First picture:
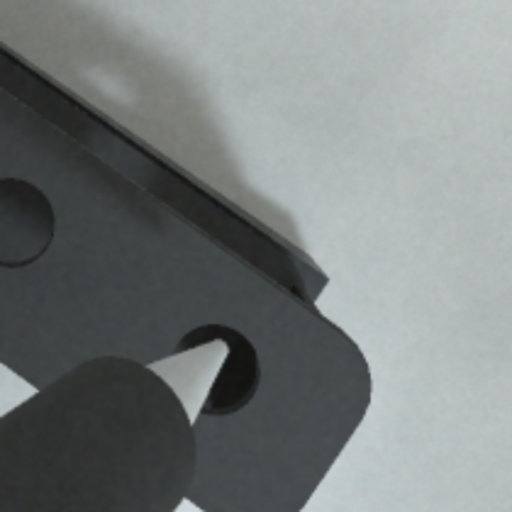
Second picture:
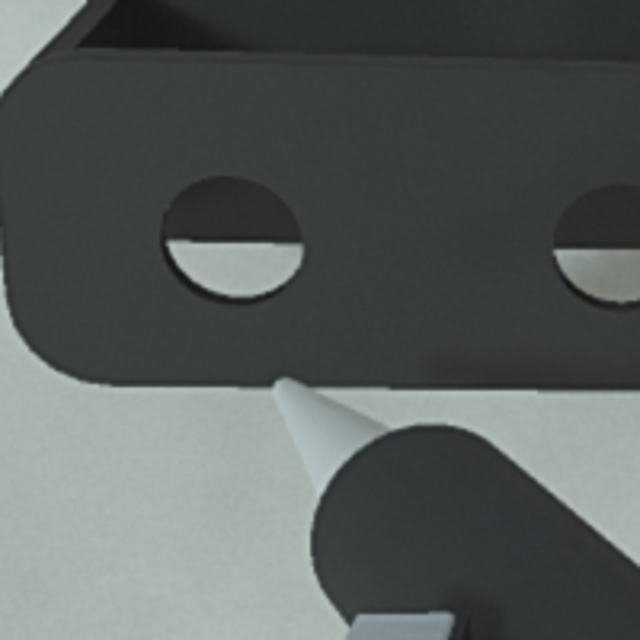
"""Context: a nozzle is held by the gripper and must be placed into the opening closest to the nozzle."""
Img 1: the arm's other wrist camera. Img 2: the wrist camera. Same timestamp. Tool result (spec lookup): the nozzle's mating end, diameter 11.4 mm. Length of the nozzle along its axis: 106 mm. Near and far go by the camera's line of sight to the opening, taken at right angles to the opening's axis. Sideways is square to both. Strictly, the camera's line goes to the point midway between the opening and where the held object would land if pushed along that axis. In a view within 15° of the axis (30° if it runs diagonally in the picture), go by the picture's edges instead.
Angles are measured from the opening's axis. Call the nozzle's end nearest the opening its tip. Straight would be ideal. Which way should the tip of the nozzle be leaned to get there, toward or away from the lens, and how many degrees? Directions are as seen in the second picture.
Toward the lens, 18°
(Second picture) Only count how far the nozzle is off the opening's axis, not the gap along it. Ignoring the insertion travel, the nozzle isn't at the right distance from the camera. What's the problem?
It's too far from the camera.
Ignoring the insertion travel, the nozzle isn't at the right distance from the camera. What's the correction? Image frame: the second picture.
Bring it closer to the camera.
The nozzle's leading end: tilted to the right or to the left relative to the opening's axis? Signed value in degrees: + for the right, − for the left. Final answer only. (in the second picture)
-17
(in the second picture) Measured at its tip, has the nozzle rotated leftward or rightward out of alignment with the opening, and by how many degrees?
Leftward, 17°
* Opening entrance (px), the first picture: x=215, y=370
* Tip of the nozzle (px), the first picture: x=219, y=348
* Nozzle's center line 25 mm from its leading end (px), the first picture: x=165, y=398
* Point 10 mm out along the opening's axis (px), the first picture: x=227, y=397
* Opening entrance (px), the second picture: x=231, y=242
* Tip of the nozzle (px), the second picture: x=285, y=390
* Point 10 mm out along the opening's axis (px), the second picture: x=211, y=280
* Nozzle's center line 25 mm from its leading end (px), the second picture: x=361, y=468
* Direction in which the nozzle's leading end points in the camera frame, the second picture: [-0.47, -0.22, 0.85]
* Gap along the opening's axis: 19 mm
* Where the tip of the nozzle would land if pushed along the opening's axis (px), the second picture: x=316, y=308
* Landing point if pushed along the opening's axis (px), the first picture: x=197, y=301
